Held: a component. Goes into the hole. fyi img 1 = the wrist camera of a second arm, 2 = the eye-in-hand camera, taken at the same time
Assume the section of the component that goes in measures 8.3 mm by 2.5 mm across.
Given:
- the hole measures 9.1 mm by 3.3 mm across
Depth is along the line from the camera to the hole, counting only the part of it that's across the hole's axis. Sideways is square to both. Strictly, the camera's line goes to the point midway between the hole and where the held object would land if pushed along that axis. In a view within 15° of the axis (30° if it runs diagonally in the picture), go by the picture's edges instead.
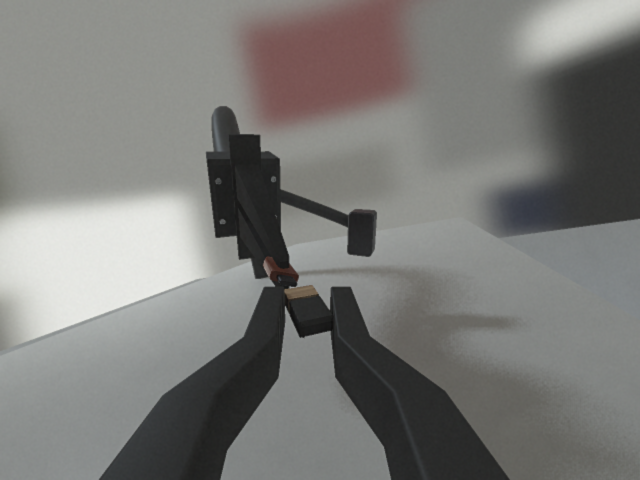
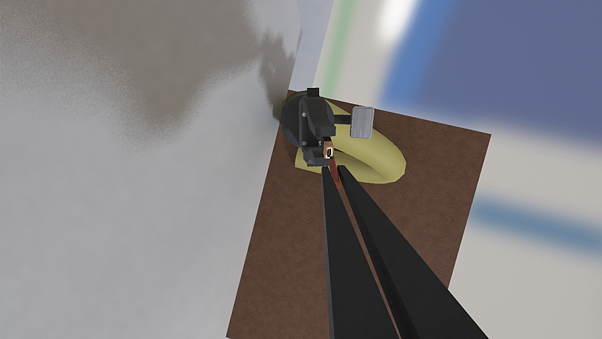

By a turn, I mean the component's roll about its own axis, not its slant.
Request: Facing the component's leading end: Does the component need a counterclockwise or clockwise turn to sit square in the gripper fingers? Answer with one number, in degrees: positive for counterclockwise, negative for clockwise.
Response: +19
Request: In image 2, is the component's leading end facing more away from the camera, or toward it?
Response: away
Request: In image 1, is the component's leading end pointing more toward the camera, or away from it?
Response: toward
